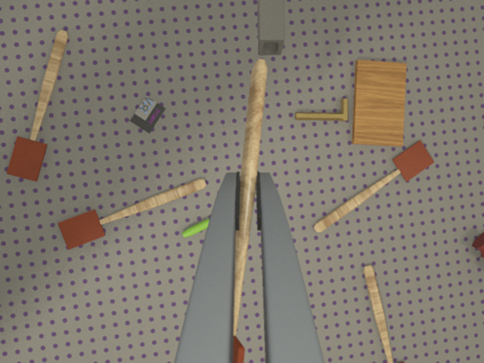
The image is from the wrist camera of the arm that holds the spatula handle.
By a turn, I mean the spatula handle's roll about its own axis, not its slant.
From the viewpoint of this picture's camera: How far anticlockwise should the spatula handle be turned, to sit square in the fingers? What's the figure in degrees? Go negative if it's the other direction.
17

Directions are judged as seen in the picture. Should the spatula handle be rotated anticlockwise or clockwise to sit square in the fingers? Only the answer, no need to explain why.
anticlockwise
